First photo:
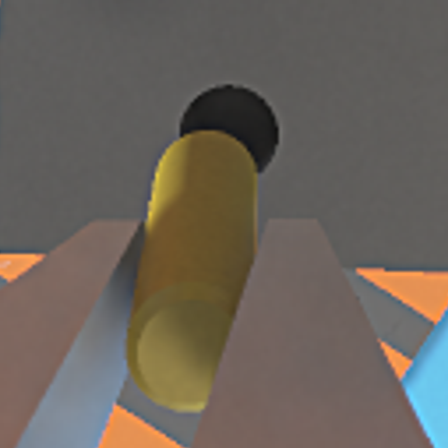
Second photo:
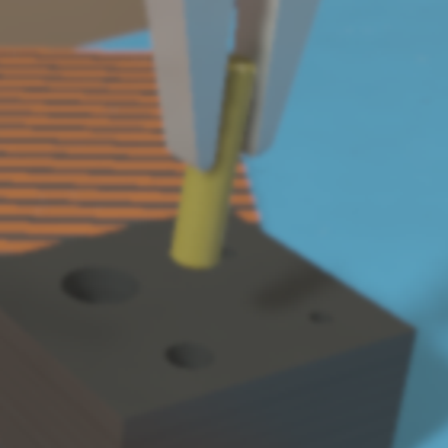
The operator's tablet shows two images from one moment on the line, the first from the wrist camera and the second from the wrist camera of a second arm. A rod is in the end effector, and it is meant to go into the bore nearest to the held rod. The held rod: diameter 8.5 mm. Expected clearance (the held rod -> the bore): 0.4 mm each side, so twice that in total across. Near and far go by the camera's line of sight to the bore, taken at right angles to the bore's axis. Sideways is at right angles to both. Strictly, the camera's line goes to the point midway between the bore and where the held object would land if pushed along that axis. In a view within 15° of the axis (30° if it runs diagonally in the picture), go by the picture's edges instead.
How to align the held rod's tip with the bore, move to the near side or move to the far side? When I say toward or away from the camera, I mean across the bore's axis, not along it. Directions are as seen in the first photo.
Far side

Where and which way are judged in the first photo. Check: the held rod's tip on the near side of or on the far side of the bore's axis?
Near side

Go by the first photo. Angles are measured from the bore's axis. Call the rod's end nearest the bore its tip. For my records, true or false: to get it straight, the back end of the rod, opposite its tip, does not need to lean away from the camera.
False

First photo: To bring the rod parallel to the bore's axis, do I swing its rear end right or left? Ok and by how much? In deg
Left, 6°

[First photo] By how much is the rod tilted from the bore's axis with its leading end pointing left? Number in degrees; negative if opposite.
+6
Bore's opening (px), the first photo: (228, 134)
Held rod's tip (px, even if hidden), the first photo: (206, 178)
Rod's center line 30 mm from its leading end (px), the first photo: (193, 317)
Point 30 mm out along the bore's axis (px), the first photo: (179, 251)
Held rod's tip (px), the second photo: (194, 261)
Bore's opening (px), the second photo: (189, 355)
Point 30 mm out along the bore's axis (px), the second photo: (205, 204)
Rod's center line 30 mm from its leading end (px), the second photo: (225, 93)
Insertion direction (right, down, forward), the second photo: [-0.03, 0.80, 0.60]
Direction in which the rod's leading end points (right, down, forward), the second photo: [-0.12, 0.83, 0.54]
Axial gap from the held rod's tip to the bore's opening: 18.2 mm
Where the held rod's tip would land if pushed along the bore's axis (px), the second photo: (185, 350)
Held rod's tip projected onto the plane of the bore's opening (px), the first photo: (233, 115)
